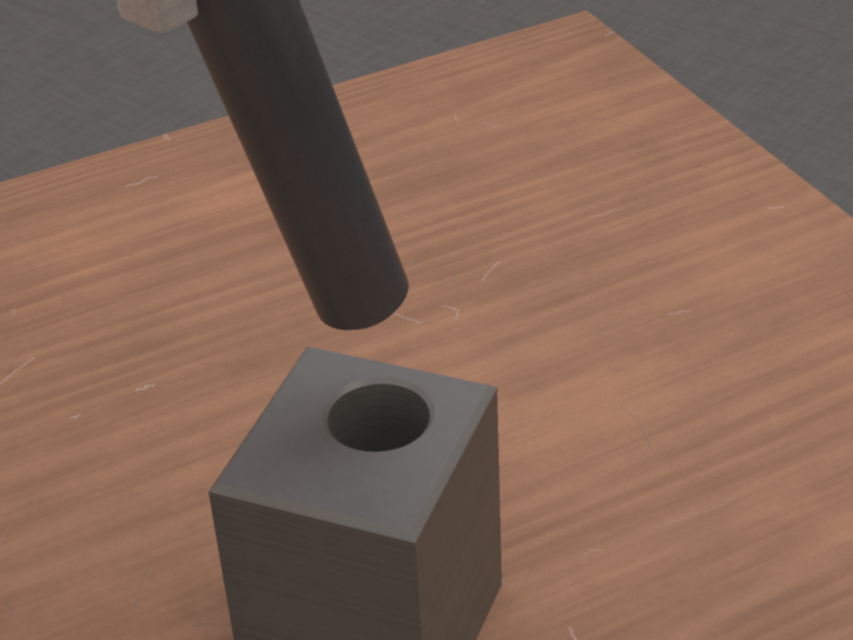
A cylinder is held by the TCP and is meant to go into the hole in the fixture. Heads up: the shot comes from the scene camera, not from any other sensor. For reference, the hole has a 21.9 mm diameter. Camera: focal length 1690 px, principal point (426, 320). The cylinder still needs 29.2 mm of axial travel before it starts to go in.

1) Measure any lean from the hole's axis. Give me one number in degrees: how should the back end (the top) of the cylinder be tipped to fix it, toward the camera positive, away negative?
-3.8°

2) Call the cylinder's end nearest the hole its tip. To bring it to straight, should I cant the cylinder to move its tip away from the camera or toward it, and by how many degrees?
Tip toward the camera, 3.8°

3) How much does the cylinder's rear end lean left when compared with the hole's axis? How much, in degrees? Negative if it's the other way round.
+13.6

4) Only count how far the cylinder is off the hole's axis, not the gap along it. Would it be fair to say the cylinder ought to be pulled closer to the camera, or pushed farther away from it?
pulled

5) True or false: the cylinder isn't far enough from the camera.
False

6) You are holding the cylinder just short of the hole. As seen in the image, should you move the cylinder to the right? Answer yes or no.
Yes

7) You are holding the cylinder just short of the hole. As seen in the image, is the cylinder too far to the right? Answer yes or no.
No

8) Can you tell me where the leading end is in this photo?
(365, 302)

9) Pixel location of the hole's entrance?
(378, 413)

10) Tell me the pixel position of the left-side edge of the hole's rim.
(327, 417)

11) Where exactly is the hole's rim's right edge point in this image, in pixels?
(429, 409)

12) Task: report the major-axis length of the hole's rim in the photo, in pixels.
103 px

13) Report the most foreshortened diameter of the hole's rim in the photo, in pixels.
68 px

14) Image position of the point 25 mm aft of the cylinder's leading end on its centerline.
(326, 210)

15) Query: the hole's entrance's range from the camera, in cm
35.9 cm

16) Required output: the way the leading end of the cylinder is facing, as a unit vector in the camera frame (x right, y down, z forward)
[0.27, 0.70, 0.66]

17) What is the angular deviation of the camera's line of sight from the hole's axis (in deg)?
48.7 degrees

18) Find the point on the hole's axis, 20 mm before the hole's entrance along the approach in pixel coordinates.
(372, 340)

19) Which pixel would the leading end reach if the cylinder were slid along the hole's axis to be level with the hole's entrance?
(374, 411)

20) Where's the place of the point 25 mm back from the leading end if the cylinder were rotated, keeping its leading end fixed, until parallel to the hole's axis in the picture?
(356, 199)

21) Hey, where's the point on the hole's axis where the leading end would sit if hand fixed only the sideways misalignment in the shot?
(369, 304)
